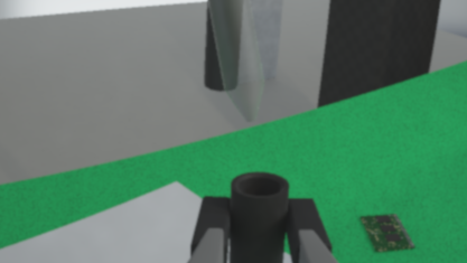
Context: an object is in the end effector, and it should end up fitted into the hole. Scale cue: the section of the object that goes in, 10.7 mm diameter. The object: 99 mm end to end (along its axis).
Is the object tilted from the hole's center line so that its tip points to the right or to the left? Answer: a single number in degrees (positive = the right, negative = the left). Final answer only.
12
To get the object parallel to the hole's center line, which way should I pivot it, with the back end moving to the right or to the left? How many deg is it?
Right, 12°
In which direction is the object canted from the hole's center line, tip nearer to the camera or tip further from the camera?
Nearer
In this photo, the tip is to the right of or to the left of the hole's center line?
Left
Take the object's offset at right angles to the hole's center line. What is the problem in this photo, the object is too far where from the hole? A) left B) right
A
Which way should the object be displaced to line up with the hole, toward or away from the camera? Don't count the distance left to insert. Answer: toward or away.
away
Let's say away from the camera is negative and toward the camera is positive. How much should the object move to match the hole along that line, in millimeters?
-14.0 mm
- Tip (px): (250, 120)
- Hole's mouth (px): (260, 184)
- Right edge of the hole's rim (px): (282, 184)
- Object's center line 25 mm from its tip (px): (234, 28)
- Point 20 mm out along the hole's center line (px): (262, 125)
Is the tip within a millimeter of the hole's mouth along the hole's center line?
No
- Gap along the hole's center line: 26.3 mm
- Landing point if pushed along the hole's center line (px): (247, 205)
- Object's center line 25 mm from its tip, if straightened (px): (253, 27)
